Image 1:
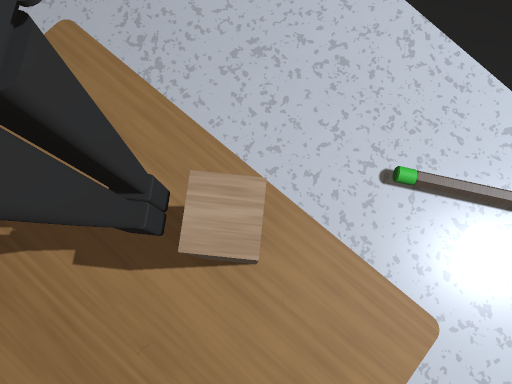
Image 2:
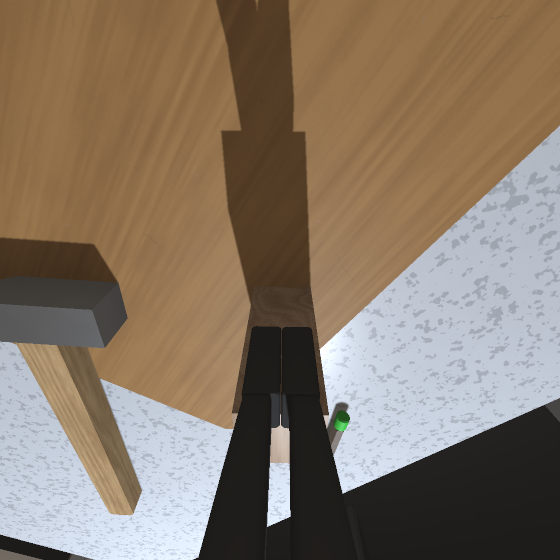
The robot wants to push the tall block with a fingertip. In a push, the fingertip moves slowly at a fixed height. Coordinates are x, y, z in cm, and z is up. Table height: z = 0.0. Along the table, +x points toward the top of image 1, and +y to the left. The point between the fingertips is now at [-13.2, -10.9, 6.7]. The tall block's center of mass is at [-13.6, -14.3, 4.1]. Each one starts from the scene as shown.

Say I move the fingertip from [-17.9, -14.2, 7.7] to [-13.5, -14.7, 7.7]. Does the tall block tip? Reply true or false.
true

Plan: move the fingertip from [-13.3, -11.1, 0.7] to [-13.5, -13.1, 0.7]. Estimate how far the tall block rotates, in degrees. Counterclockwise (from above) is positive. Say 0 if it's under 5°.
0

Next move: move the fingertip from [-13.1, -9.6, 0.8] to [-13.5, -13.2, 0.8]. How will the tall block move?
It slides along with almost no turn.

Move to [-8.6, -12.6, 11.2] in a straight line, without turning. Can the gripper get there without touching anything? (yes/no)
yes

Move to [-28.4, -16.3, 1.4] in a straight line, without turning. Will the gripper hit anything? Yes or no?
Yes
